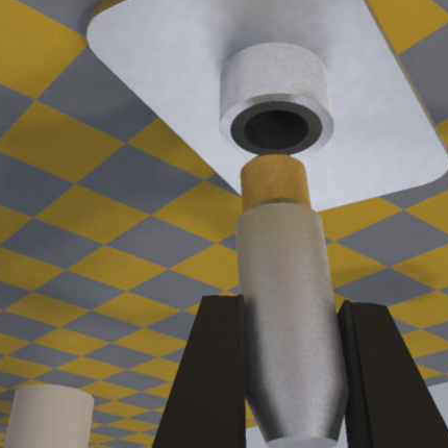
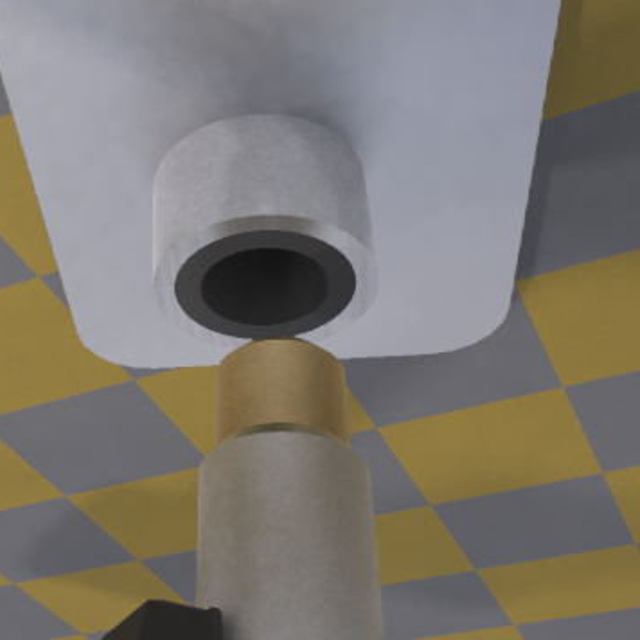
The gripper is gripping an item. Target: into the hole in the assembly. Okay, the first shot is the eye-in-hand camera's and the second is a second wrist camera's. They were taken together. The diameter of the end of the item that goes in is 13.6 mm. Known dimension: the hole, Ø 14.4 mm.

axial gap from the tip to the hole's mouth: 0.009 m
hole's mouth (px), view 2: (264, 287)
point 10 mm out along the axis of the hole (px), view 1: (278, 168)
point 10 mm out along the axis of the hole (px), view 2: (269, 362)
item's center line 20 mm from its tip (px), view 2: (285, 532)
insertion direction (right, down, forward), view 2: [0.06, -0.75, 0.66]
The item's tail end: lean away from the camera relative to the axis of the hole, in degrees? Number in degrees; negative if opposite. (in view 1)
+1
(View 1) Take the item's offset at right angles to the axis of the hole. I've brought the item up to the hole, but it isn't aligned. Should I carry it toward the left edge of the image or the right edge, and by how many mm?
The right edge, 1 mm
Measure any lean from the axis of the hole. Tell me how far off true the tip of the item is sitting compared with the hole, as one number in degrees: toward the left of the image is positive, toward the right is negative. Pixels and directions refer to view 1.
2°
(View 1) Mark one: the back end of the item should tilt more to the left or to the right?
left
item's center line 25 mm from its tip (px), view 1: (284, 278)
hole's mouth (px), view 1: (275, 130)
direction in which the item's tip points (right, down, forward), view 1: [0.01, -0.75, 0.66]
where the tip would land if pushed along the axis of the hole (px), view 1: (269, 129)
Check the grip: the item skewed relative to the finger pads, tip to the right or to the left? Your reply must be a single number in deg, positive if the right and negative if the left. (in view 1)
-2
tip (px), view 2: (279, 361)
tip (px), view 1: (271, 164)
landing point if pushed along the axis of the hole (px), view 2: (274, 292)
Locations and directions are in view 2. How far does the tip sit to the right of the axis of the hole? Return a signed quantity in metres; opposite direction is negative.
+0.001
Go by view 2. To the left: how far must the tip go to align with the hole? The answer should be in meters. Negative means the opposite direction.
+0.001
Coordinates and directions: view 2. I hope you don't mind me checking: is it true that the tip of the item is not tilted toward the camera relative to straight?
Yes
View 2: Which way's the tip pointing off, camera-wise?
Away from the camera.
